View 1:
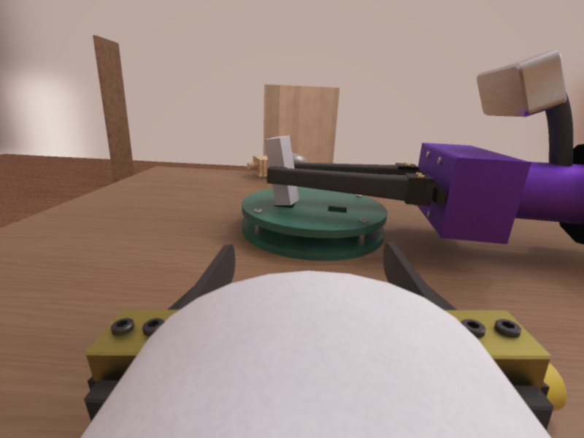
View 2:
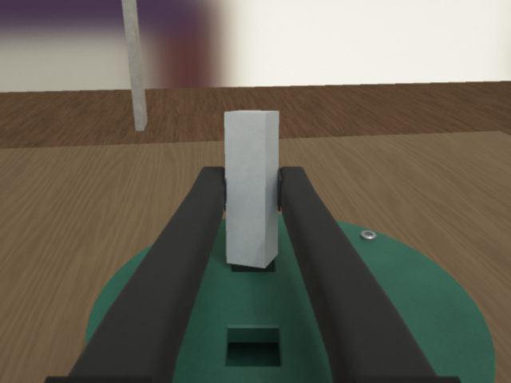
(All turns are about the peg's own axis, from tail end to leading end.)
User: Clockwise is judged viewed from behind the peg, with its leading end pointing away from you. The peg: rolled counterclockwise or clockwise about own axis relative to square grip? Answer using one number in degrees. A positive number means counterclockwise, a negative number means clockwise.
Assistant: -20.7
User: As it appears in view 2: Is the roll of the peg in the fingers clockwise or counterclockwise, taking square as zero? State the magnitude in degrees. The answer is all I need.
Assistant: Clockwise, 20.7°
